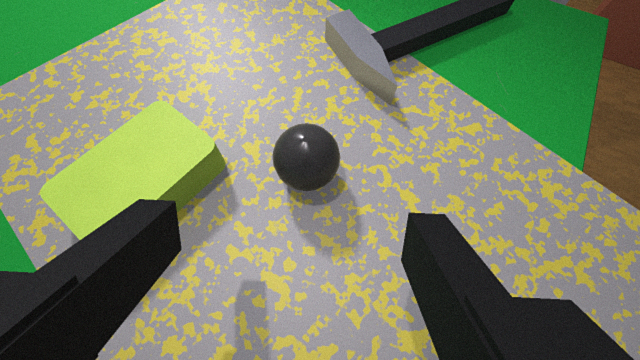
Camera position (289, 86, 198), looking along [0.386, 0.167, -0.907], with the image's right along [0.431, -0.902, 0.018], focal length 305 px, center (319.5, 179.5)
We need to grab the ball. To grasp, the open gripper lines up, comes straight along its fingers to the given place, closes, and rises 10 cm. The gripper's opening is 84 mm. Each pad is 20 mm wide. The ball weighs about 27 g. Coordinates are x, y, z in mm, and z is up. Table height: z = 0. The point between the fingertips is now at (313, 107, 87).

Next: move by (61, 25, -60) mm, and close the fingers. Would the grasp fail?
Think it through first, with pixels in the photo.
Open fingertips: (242, 152) and (372, 158)
Their height above the table: 26 mm
Way in: clear.
The fingers overlap it by 19 mm from their tips.
Width at the pads: 42 mm
Once gripped, the pads press on it about 10° from head-on.
Weight: about 27 g
Center of mass: (306, 157)
The pads can hold that.
Answer: No

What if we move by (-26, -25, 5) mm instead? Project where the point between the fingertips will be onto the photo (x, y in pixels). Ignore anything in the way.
(323, 332)

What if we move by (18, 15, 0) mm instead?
(280, 174)

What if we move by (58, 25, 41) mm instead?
(299, 15)

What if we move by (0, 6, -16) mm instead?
(282, 234)

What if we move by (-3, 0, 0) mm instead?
(287, 237)

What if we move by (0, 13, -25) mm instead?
(270, 232)

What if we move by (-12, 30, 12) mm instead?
(195, 213)

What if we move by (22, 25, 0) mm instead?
(262, 158)
